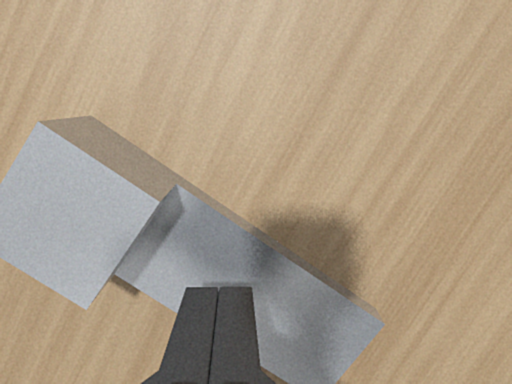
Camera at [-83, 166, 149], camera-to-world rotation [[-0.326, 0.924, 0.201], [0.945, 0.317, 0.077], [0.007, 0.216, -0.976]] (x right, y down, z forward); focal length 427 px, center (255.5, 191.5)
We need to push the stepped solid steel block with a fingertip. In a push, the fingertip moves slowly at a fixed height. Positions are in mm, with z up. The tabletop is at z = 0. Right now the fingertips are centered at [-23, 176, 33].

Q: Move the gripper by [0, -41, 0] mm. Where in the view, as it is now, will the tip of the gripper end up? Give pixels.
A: [83, 261]

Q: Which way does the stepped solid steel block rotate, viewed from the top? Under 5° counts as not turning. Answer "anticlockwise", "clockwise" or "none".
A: none
